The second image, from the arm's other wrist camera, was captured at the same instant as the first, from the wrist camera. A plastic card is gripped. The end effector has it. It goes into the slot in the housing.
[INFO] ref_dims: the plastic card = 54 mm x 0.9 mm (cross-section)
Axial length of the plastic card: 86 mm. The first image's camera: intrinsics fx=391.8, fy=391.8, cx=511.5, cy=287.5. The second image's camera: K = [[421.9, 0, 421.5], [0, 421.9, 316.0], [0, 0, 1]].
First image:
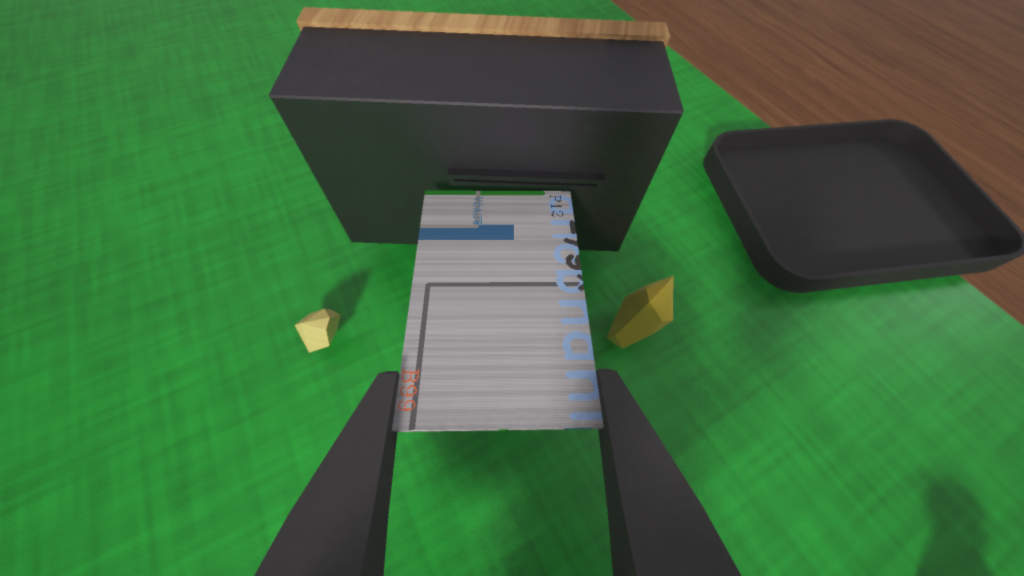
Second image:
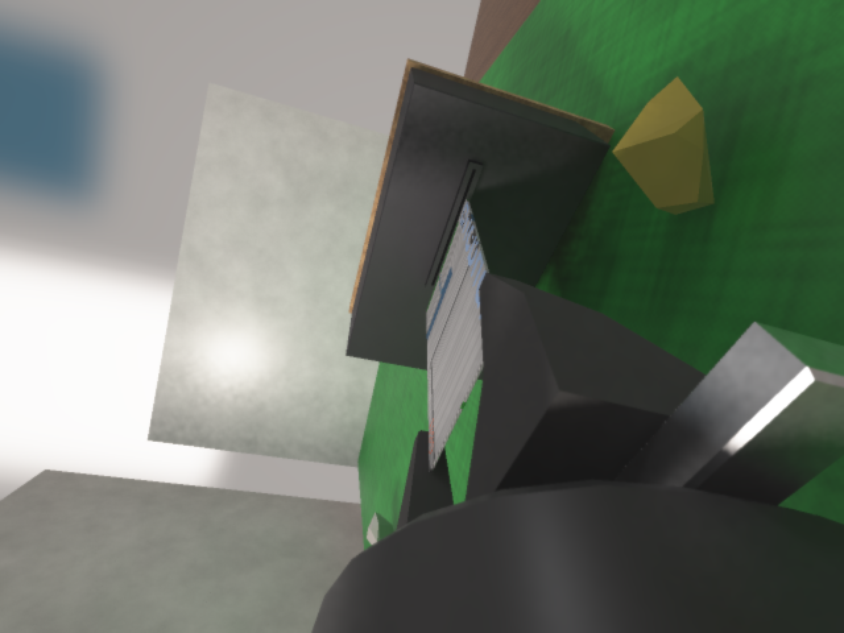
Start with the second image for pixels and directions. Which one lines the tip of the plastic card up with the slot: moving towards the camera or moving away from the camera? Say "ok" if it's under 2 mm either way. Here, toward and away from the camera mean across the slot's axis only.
towards
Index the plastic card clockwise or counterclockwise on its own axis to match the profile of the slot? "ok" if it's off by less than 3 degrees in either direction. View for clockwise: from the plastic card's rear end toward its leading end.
ok
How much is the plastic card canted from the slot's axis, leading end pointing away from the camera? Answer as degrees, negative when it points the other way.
4
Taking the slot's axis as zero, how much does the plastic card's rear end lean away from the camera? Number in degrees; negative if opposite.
-4
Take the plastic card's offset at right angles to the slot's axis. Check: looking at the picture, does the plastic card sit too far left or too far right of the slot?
Too far left
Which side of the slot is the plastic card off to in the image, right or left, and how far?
Left, 5 mm
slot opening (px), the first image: (525, 182)
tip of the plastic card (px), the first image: (498, 191)
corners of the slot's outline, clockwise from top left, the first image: (456, 178), (594, 184), (594, 186), (456, 181)
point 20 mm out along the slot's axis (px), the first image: (525, 224)
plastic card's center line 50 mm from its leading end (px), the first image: (498, 307)
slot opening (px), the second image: (451, 232)
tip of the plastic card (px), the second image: (445, 258)
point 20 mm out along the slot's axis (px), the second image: (457, 255)
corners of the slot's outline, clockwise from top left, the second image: (472, 171), (475, 172), (434, 283), (431, 283)
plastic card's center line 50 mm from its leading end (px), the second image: (452, 327)
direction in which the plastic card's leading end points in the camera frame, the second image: [0.00, -0.56, 0.83]
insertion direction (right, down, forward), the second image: [-0.05, -0.60, 0.80]
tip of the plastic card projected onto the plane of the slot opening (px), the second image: (444, 253)
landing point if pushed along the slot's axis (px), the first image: (498, 182)
